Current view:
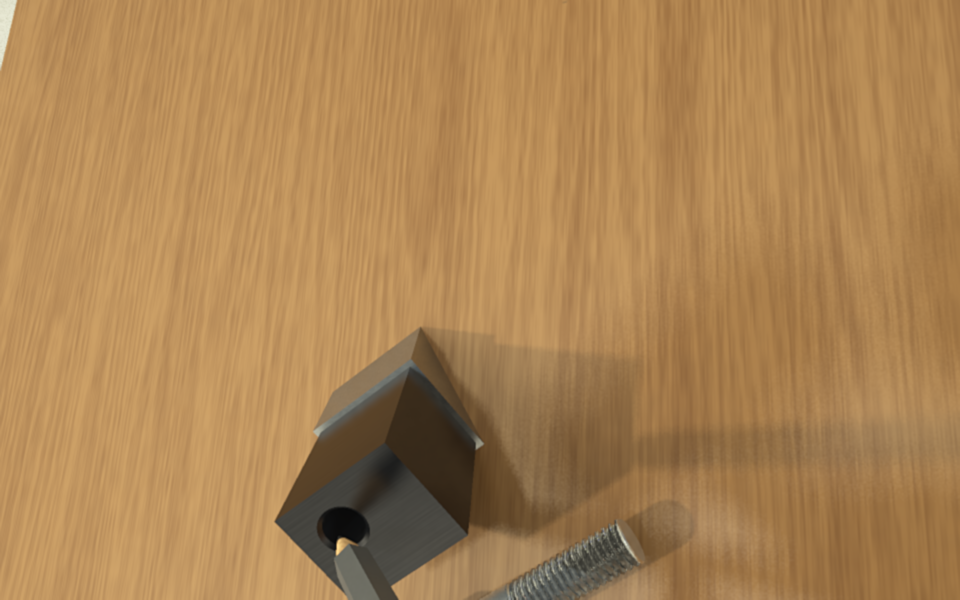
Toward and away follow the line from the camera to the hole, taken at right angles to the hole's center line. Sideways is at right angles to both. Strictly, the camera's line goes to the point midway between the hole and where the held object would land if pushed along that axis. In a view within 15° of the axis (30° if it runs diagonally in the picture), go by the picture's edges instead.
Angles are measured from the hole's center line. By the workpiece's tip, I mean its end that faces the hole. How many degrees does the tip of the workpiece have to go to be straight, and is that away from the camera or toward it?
22°, toward the camera
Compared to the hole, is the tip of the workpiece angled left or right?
Left.
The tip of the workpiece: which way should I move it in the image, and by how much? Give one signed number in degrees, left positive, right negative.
-16°
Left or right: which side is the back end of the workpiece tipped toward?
Right
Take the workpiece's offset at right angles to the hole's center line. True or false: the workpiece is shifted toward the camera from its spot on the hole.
False
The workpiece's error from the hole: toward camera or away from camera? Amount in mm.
Away from camera, 1.2 mm.
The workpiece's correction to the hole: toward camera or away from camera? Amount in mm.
Toward camera, 1.2 mm.
